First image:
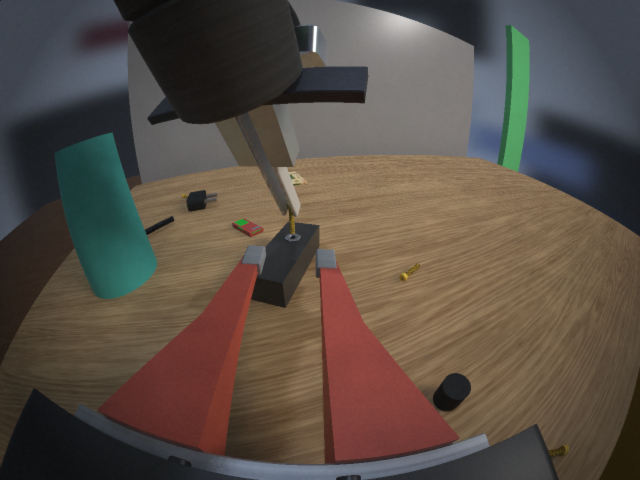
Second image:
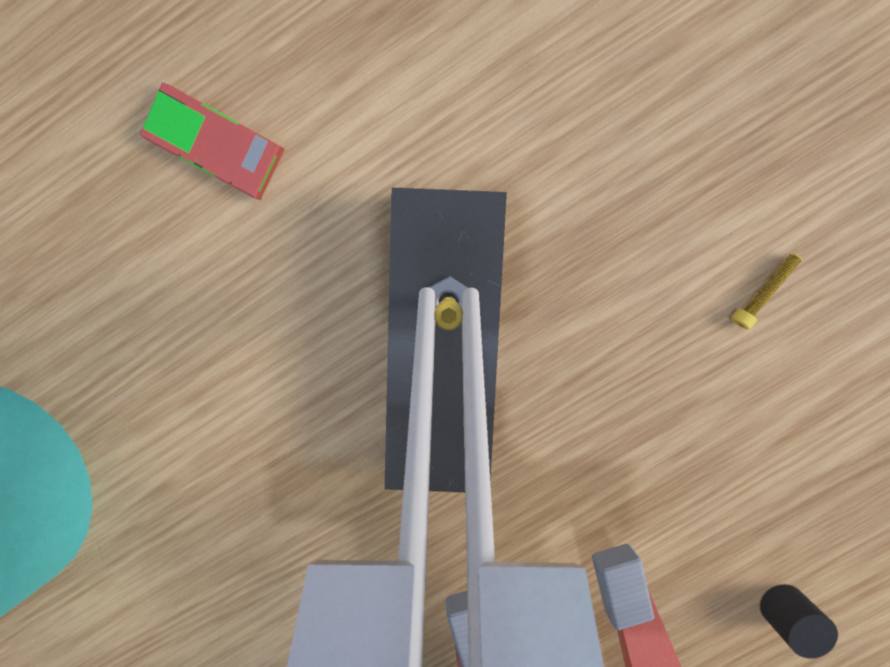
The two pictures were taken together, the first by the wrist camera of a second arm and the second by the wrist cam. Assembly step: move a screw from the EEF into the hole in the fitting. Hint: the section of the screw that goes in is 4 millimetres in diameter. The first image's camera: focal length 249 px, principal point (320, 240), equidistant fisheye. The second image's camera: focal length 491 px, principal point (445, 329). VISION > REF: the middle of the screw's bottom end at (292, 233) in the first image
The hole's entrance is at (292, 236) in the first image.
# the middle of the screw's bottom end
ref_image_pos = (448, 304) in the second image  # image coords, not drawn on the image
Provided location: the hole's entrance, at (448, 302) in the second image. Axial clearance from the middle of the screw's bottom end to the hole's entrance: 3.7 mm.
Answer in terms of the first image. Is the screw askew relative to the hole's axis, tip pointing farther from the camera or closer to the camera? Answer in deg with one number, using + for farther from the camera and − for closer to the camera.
0

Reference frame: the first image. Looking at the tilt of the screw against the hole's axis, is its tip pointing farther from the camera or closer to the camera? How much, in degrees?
0 degrees

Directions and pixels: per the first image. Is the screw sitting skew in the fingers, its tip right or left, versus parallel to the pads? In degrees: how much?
0 degrees

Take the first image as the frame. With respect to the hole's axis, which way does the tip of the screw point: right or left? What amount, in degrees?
0 degrees

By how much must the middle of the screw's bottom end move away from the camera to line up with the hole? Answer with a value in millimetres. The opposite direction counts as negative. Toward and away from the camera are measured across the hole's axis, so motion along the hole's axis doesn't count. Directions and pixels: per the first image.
0.1
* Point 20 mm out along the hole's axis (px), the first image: (291, 214)
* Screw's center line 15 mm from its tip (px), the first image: (291, 215)
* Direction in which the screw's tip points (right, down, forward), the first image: [0.00, 0.87, 0.50]
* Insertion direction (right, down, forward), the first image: [0.00, 0.87, 0.49]
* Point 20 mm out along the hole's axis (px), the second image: (448, 310)
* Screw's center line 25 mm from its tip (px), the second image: (448, 315)
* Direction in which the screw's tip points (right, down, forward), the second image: [0.01, -0.14, 0.99]
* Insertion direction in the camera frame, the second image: [0.01, -0.14, 0.99]
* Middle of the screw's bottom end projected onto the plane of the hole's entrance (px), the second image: (448, 303)
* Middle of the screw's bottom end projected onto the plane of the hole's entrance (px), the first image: (292, 237)
